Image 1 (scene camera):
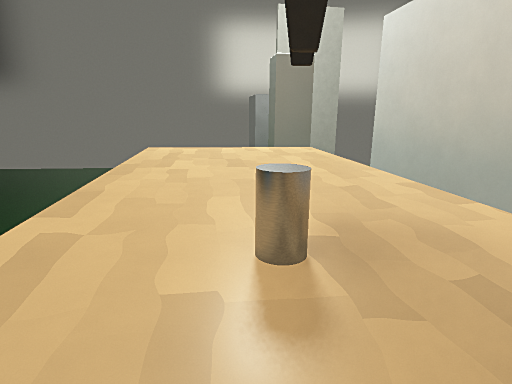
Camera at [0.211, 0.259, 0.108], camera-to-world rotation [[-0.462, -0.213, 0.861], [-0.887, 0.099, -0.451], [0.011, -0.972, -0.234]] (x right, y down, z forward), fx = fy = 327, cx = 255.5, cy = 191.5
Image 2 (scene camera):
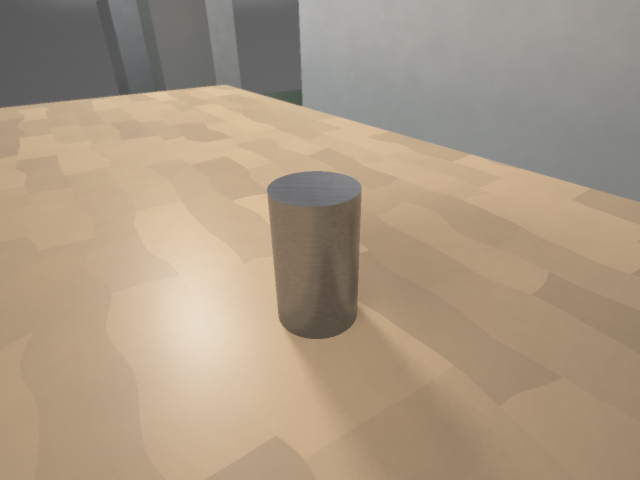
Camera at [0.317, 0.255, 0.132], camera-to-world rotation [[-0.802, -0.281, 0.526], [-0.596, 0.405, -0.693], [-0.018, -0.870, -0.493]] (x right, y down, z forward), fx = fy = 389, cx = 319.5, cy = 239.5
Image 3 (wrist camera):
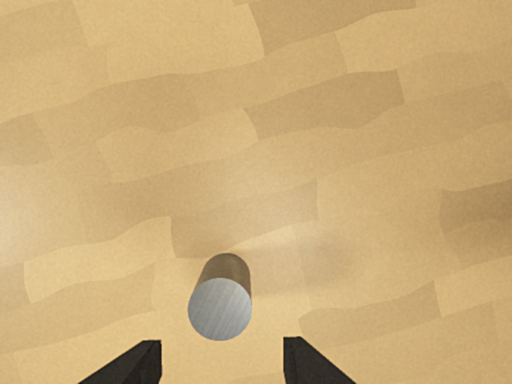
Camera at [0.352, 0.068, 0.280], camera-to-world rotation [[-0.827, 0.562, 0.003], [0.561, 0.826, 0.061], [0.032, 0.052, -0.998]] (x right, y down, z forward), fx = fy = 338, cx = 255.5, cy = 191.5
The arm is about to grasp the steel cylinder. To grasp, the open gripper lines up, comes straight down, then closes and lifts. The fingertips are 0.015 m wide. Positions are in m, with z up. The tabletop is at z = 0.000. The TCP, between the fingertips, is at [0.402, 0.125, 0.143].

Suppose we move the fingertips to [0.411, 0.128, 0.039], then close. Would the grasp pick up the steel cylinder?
Yes.

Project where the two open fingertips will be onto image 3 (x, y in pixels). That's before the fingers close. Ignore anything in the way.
[190, 289] and [259, 288]

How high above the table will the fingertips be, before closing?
0.039 m
